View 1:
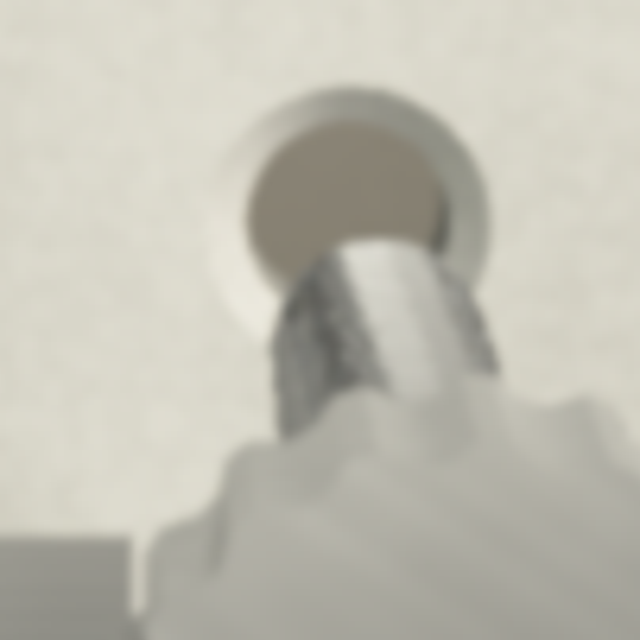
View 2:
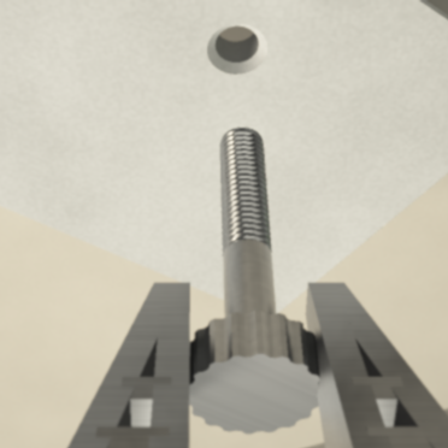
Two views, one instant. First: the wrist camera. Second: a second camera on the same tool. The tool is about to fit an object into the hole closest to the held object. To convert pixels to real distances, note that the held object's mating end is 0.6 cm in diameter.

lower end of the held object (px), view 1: (377, 342)
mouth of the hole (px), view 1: (349, 228)
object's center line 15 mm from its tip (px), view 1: (405, 476)
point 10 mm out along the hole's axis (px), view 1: (362, 279)
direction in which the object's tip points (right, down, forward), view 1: [0.00, -0.26, 0.96]
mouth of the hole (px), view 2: (237, 49)
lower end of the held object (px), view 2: (241, 143)
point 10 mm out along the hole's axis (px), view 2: (239, 93)
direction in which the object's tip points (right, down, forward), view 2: [0.00, -0.75, 0.66]
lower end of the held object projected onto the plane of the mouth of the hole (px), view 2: (237, 49)
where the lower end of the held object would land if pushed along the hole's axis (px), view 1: (349, 230)

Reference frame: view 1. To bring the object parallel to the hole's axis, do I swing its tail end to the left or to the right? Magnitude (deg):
0°

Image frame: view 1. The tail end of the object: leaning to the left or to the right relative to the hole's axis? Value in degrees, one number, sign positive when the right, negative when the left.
0

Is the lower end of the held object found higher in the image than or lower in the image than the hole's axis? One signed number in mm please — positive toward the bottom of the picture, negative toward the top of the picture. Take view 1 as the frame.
0

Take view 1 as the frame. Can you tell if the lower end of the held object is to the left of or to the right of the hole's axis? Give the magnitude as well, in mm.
0 mm

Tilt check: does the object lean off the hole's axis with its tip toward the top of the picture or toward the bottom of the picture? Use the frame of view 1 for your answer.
up

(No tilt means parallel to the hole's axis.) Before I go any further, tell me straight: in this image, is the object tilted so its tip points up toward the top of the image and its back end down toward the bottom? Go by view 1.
Yes

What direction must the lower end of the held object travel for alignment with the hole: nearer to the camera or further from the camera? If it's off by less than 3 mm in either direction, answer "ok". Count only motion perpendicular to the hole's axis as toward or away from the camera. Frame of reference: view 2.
ok

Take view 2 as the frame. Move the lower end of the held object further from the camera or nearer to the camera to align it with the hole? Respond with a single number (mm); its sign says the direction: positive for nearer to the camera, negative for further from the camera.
0
